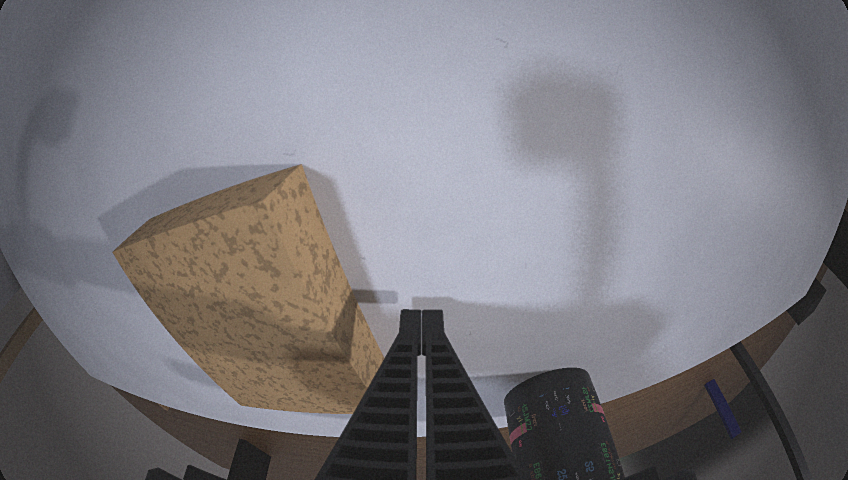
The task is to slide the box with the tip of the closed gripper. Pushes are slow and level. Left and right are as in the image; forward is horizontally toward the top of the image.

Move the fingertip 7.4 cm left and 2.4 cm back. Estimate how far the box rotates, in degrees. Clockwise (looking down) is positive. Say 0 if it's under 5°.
23

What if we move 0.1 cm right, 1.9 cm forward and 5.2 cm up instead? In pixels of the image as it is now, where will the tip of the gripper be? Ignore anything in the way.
(424, 411)

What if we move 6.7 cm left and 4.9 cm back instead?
(301, 369)

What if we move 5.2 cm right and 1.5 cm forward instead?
(551, 285)
